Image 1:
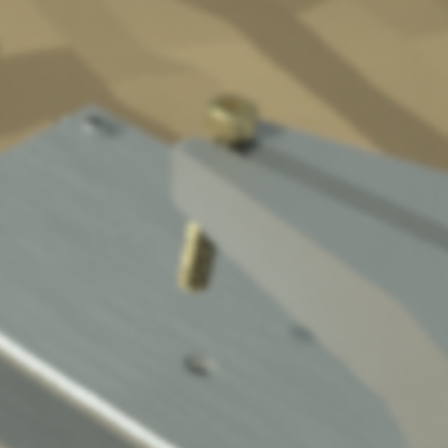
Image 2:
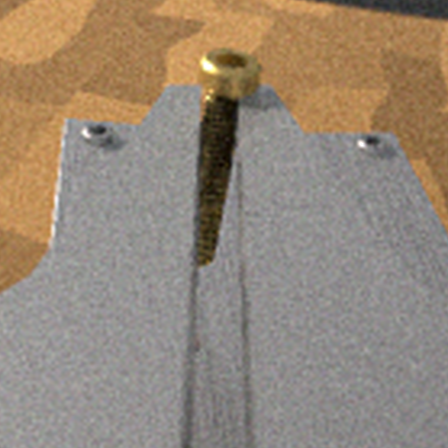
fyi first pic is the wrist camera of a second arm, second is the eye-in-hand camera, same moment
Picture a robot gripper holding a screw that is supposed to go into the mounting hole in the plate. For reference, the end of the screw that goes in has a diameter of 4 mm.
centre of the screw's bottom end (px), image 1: (193, 284)
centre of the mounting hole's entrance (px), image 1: (200, 364)
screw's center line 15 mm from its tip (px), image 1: (215, 186)
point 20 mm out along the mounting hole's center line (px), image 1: (228, 239)
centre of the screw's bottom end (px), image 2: (196, 256)
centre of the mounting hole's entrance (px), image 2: (185, 340)
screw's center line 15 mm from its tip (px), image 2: (216, 152)
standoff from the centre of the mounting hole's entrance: 10.6 mm
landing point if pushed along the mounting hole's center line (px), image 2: (187, 320)
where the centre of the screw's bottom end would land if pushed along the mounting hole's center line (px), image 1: (179, 349)
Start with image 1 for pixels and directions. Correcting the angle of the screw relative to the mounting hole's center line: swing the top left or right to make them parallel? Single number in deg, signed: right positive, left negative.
-1
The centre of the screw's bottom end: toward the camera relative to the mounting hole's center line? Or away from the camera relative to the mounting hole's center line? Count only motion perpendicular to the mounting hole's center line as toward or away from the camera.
away
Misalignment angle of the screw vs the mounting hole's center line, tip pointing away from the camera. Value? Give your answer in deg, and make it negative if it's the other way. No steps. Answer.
-1
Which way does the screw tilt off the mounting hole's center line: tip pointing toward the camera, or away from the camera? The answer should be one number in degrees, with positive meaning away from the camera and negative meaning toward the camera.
-1
